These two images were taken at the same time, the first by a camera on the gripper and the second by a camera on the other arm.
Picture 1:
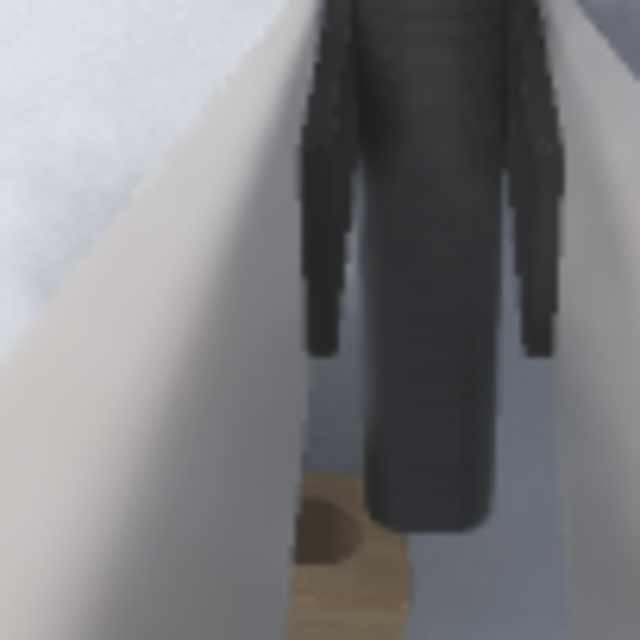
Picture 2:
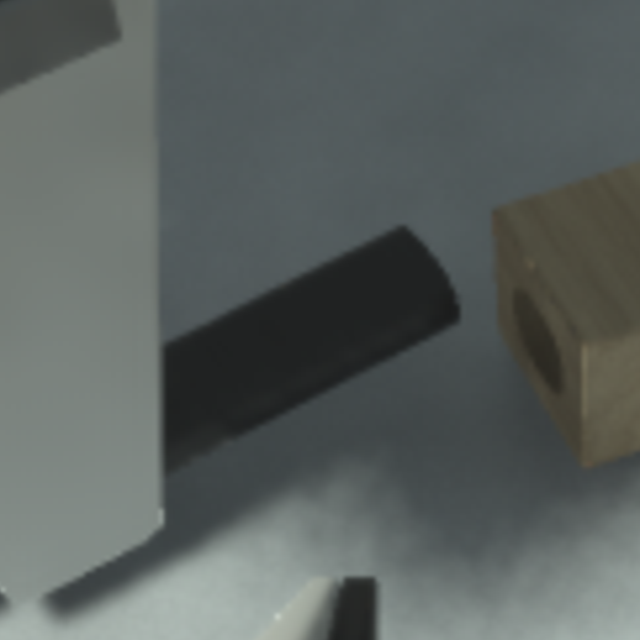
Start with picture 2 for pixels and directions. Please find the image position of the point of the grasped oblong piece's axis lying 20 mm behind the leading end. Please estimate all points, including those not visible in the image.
[273, 353]
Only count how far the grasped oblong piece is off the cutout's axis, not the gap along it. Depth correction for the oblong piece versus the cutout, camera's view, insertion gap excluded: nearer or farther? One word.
nearer
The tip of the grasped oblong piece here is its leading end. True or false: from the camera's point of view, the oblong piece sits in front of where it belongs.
False
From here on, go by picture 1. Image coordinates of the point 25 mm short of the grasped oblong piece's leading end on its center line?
[430, 307]
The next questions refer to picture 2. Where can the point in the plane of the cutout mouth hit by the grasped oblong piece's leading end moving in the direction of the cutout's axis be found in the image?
[490, 254]
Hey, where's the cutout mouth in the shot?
[537, 340]
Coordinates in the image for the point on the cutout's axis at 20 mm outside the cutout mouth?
[368, 398]
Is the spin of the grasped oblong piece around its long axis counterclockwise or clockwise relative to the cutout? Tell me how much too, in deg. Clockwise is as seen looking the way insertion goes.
3.3° clockwise
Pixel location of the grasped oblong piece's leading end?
[428, 274]
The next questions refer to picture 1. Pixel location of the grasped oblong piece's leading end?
[429, 503]
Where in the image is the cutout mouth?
[297, 529]
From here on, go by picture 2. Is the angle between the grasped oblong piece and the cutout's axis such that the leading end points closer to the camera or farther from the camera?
farther
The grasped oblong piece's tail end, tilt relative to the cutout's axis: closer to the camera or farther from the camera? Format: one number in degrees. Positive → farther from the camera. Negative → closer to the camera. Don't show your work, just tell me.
-4.7
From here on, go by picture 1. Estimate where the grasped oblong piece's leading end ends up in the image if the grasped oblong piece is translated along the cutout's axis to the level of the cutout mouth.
[417, 552]
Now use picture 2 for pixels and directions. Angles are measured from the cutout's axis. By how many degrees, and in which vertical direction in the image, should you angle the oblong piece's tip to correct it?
8.4° down
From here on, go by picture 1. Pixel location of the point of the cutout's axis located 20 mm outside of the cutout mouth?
[321, 389]
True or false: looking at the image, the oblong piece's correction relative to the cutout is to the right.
False
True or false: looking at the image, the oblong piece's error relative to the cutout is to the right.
True
